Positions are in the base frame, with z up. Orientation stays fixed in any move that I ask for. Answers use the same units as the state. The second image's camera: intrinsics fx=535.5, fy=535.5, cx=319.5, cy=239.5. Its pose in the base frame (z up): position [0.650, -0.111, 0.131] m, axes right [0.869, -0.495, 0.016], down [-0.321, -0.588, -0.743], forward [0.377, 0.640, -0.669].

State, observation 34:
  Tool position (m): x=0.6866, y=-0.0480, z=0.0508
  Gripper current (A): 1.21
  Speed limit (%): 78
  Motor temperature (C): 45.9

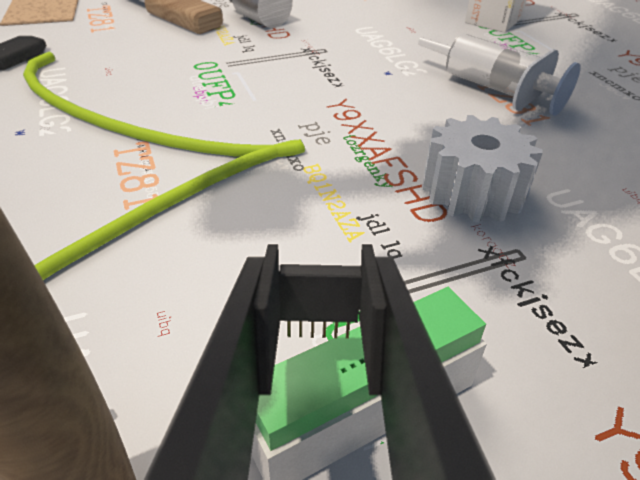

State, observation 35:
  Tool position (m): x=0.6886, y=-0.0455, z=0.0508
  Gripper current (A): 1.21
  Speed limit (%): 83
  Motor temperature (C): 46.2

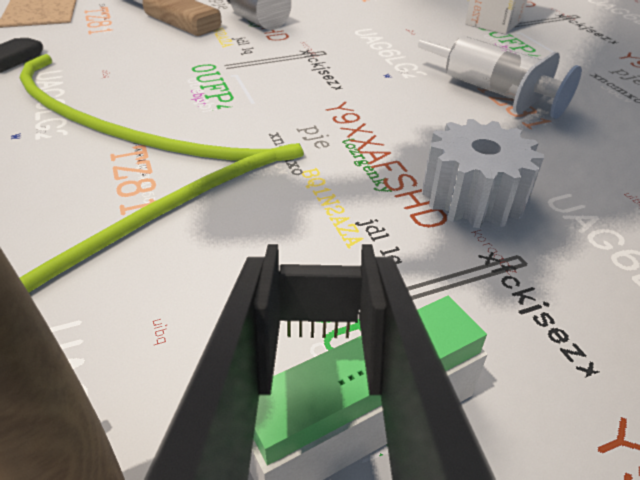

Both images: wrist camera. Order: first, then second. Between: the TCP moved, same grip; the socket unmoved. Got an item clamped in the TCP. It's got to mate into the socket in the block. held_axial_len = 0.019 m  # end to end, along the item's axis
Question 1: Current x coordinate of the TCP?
0.6886

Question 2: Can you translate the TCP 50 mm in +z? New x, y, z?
x=0.6886, y=-0.0455, z=0.1008
